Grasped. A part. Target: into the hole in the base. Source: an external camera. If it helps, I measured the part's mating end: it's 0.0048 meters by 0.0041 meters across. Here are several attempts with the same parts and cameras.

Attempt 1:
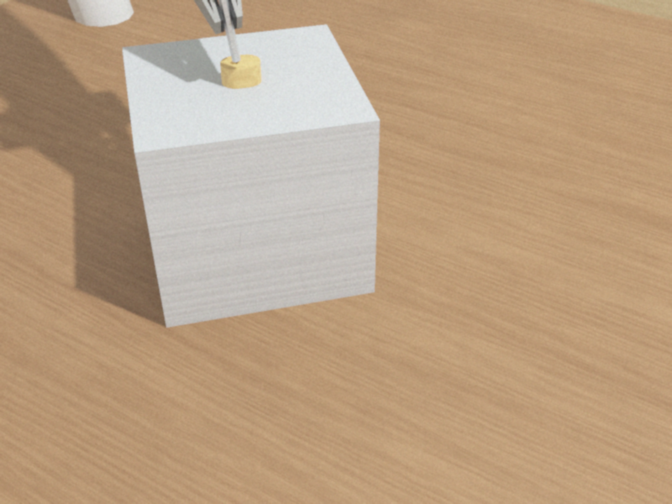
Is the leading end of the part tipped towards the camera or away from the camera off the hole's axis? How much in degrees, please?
towards, 6°
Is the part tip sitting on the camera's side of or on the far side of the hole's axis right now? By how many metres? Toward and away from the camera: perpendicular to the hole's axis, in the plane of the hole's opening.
camera's side, 0.0091 m
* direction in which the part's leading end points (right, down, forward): [0.15, 0.82, 0.56]

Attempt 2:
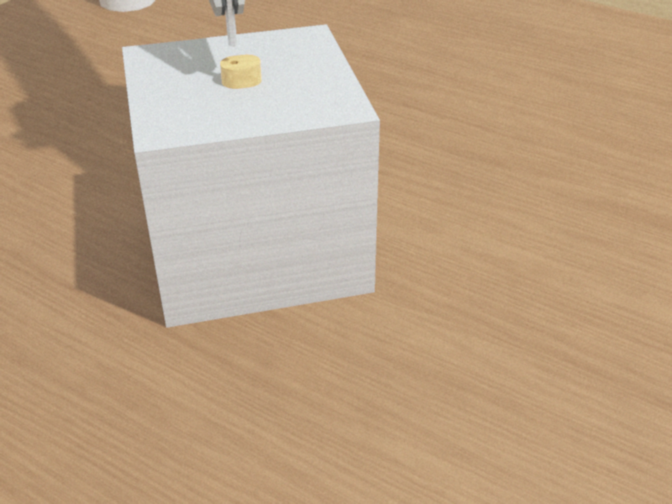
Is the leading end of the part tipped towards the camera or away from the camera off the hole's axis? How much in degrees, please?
0°
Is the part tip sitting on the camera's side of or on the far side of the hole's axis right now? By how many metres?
0.0000 m
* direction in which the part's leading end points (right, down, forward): [0.01, 0.77, 0.63]

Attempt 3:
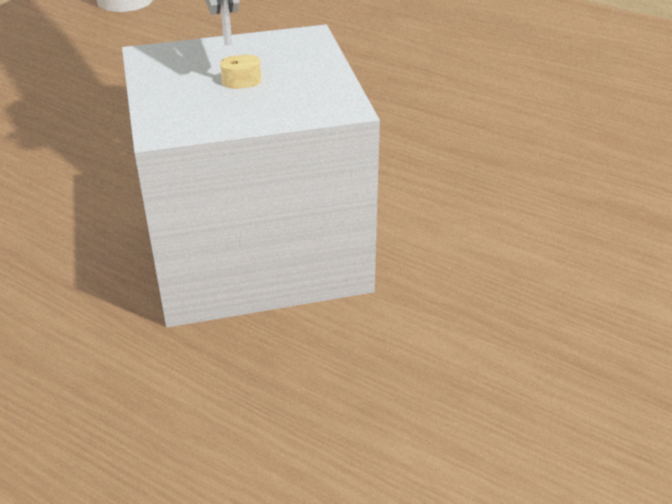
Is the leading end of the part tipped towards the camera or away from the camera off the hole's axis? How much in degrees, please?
0°
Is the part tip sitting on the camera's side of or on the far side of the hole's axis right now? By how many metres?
camera's side, 0.0002 m
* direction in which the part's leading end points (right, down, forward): [0.01, 0.77, 0.63]

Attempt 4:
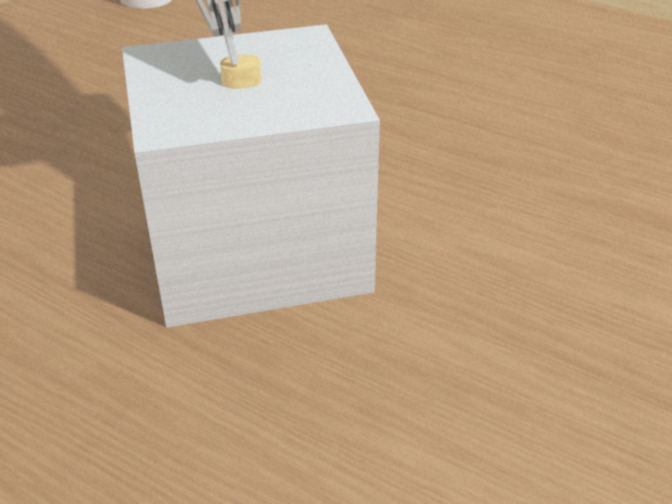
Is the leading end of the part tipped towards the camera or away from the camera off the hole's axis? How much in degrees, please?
away, 4°
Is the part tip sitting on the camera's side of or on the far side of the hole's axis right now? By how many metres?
camera's side, 0.0046 m
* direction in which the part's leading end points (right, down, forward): [0.13, 0.71, 0.69]

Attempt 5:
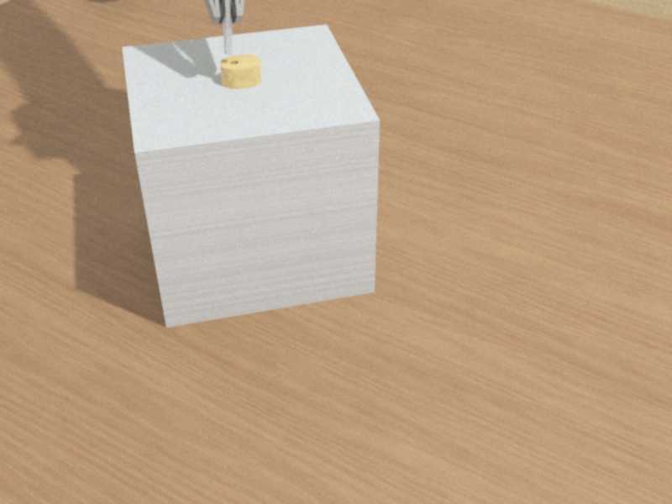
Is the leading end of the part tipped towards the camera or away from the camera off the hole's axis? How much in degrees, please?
away, 5°
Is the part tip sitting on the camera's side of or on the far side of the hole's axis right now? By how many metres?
camera's side, 0.0001 m
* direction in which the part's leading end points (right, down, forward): [-0.06, 0.73, 0.69]

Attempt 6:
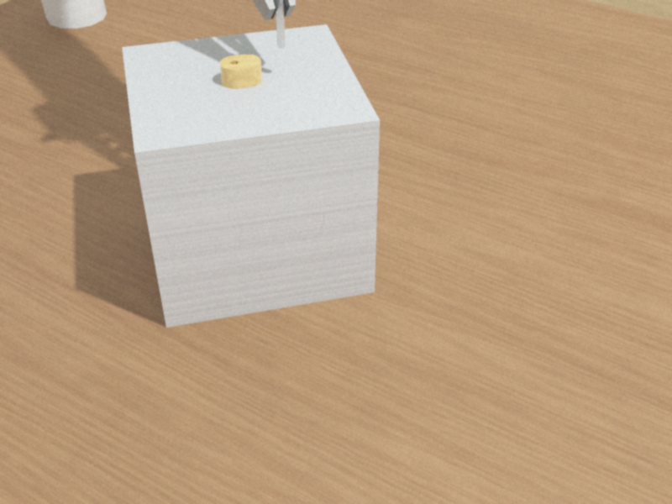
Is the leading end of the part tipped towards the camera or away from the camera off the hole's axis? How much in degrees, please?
0°
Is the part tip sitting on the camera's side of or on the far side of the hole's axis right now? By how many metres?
far side, 0.0034 m
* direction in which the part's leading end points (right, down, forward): [0.01, 0.77, 0.63]

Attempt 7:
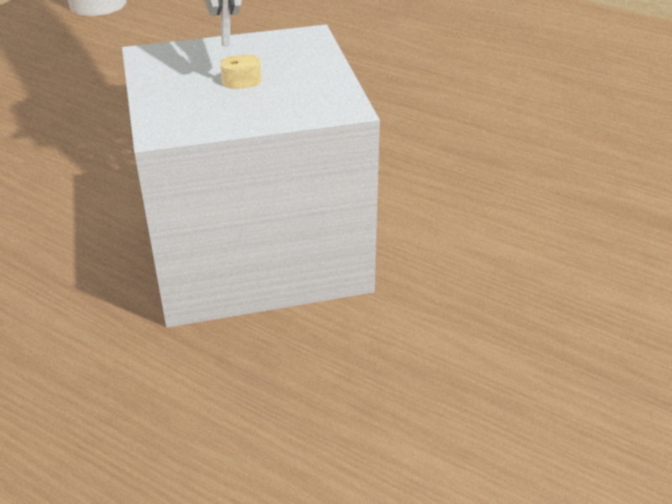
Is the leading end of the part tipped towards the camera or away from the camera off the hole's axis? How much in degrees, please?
towards, 1°
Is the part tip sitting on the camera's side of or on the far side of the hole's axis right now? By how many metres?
0.0000 m
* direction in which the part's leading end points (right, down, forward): [-0.06, 0.79, 0.62]

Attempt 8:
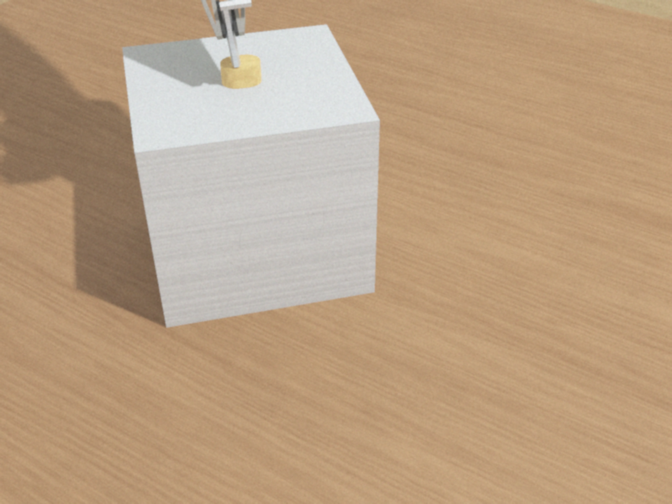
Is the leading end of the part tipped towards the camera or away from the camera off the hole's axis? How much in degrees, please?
away, 12°
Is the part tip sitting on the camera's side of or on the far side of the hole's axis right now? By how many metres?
camera's side, 0.0058 m
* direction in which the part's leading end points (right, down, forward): [0.07, 0.62, 0.78]
